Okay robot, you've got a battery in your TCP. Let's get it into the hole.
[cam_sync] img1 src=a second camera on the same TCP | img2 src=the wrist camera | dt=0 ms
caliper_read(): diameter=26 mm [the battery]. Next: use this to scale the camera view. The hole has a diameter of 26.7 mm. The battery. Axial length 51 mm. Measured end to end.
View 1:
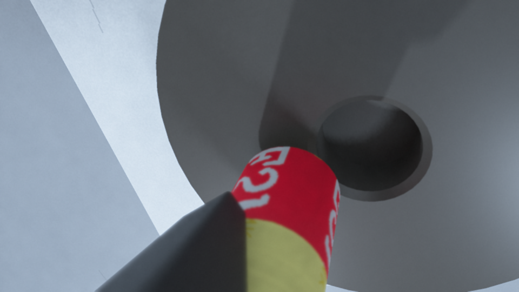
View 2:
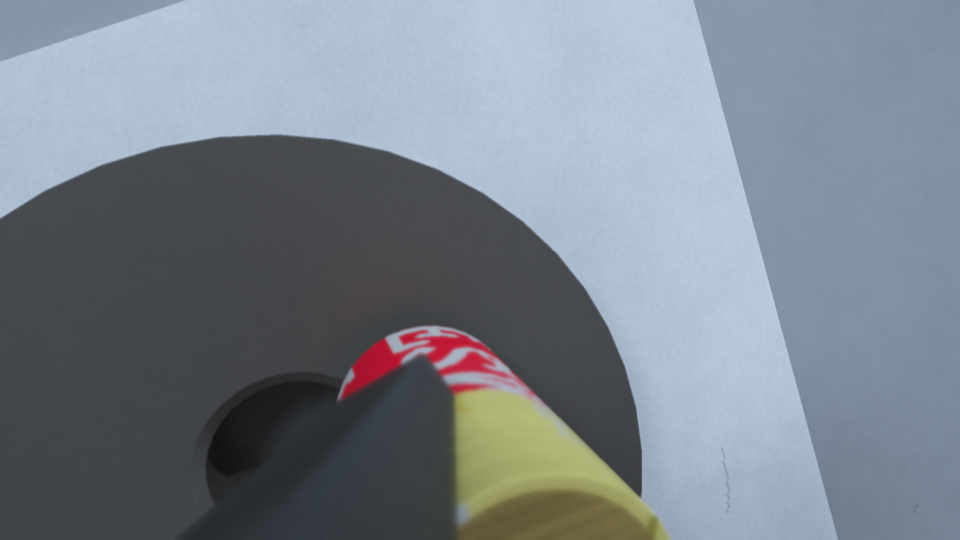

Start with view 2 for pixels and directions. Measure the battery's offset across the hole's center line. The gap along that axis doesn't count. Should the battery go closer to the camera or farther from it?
Farther

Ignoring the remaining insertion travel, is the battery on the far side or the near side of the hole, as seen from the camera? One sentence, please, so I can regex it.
It is on the near side.

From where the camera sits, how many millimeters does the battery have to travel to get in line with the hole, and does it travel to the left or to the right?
20.0 mm, to the left

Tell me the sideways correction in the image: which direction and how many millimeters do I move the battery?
Left, 20.0 mm
